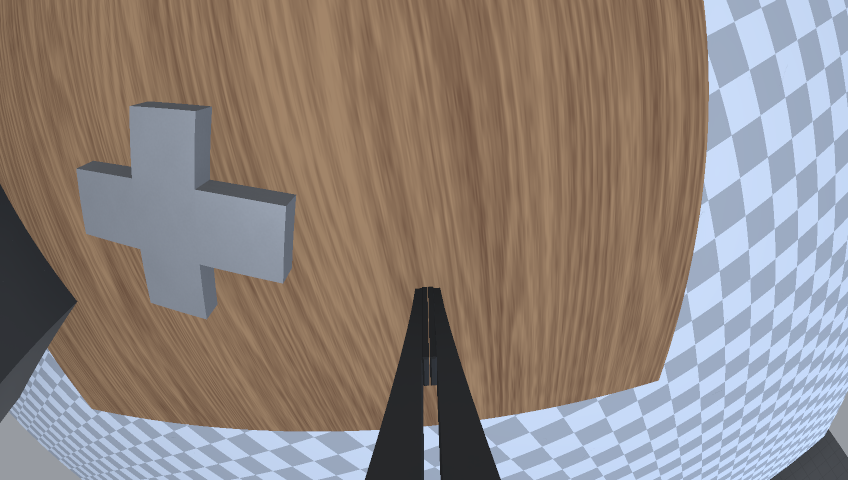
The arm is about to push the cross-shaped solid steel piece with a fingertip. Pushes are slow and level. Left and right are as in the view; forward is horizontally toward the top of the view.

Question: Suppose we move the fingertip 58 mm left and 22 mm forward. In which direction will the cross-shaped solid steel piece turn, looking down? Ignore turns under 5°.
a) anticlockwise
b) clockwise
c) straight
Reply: c

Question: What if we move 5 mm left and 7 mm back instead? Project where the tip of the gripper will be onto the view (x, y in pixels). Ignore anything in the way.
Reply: (413, 316)
